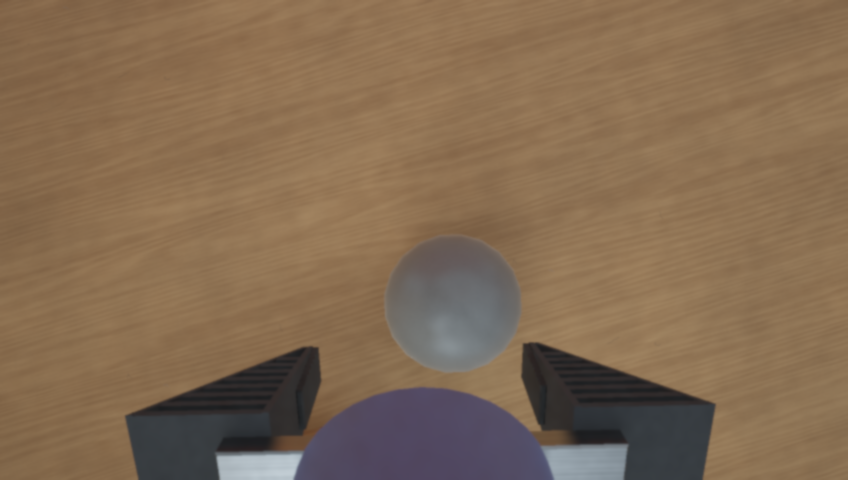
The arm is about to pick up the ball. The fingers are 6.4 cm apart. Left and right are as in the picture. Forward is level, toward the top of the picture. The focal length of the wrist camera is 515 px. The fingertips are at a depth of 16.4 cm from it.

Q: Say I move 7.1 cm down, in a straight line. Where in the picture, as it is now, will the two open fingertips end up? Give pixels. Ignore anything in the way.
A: [350, 334] and [490, 332]

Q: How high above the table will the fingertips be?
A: 2.4 cm

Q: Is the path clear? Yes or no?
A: No

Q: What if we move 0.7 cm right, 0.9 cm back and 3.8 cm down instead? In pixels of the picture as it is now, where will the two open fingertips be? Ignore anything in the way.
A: [356, 369] and [520, 366]

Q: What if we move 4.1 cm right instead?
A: [448, 363] and [648, 359]

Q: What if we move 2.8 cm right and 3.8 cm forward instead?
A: [409, 244] and [607, 240]

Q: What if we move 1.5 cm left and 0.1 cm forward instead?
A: [272, 360] and [474, 356]
